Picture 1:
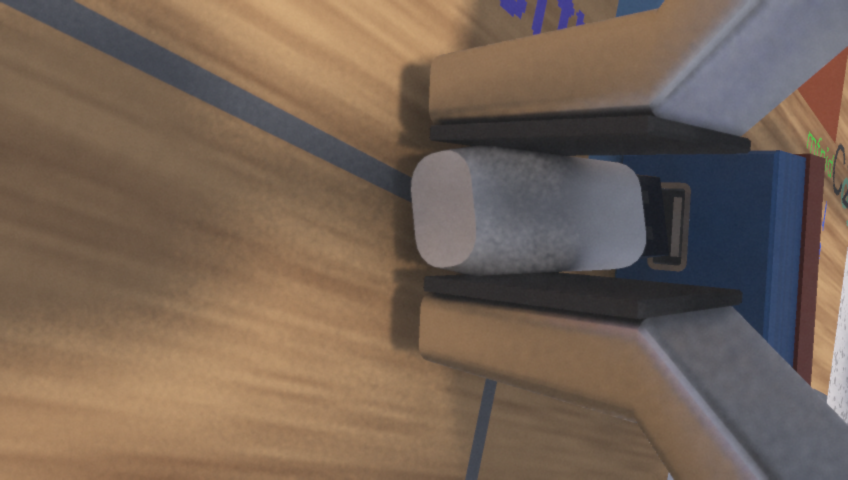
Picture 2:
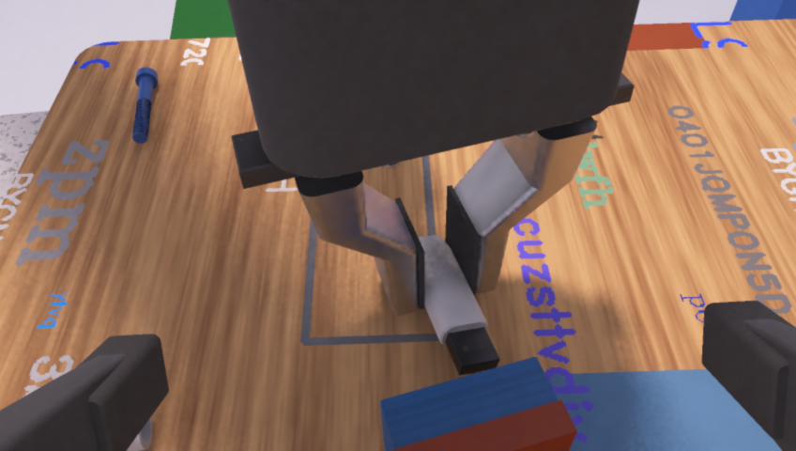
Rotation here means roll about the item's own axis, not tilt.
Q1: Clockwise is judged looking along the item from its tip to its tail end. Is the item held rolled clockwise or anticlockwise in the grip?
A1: Clockwise

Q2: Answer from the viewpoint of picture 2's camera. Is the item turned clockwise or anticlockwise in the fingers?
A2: Clockwise

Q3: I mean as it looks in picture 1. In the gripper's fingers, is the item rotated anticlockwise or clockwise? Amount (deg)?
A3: Anticlockwise, 10 degrees

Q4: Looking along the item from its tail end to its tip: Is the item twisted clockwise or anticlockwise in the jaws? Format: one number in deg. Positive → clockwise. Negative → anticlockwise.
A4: -10
